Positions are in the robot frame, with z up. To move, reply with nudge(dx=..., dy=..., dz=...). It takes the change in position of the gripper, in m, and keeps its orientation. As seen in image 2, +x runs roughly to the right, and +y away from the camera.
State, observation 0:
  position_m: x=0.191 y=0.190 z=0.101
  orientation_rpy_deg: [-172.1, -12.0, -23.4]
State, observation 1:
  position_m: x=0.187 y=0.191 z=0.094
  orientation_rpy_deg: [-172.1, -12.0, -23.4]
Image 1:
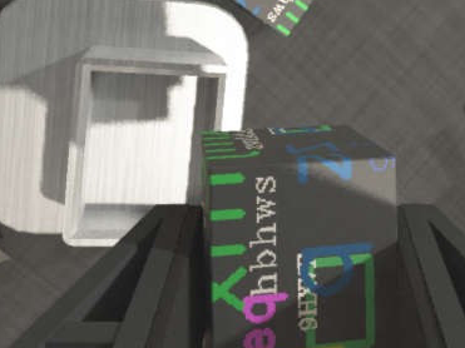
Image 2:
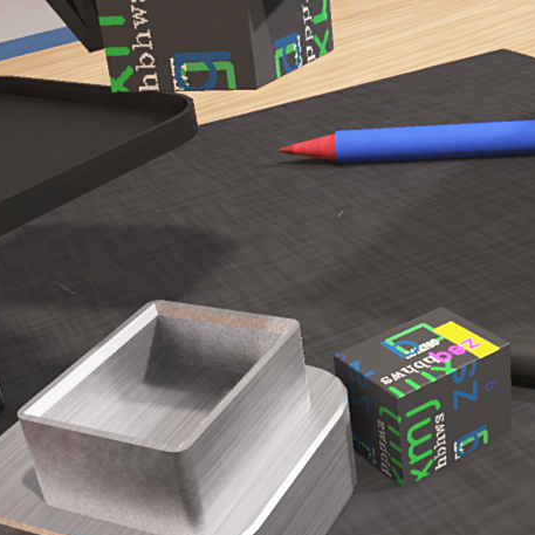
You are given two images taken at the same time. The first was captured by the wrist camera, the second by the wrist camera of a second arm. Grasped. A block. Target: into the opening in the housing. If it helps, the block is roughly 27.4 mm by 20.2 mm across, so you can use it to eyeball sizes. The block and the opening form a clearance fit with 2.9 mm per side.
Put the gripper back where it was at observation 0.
nudge(dx=0.004, dy=-0.001, dz=0.007)
